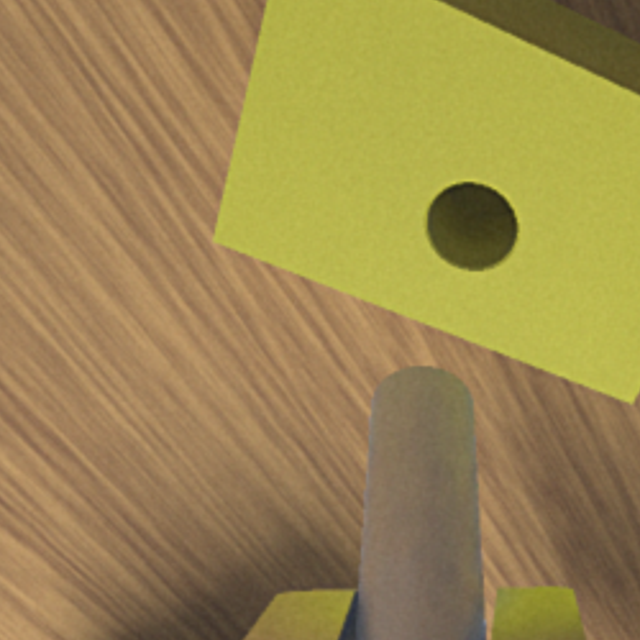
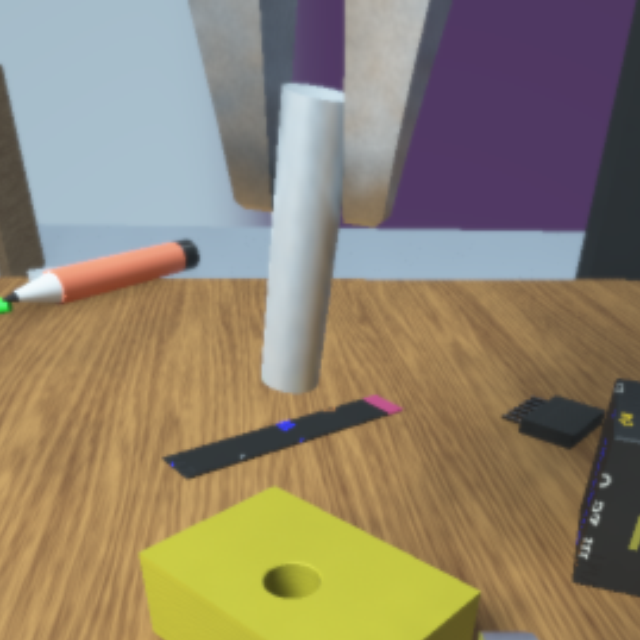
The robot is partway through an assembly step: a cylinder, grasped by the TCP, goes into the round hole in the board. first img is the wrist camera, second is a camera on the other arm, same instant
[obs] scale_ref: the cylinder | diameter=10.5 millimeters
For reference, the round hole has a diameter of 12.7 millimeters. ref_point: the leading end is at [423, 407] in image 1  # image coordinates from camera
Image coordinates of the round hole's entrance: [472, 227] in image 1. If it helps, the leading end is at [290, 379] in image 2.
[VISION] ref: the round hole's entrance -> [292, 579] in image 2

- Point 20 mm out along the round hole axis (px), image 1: [454, 295]
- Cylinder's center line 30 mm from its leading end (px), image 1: [421, 628]
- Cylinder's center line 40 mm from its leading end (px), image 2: [316, 123]
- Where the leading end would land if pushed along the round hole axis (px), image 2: [293, 577]
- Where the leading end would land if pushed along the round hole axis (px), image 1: [472, 221]

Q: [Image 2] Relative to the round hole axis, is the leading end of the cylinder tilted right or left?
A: Left

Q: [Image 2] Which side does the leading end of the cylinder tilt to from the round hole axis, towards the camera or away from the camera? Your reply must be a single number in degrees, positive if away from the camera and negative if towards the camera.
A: 6

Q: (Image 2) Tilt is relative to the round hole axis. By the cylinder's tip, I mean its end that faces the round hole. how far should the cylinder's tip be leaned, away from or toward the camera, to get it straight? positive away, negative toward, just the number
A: -6°

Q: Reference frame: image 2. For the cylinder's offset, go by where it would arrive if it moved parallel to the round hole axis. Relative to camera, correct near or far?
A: Near

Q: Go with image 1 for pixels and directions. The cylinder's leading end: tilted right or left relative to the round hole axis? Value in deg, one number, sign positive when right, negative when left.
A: -8
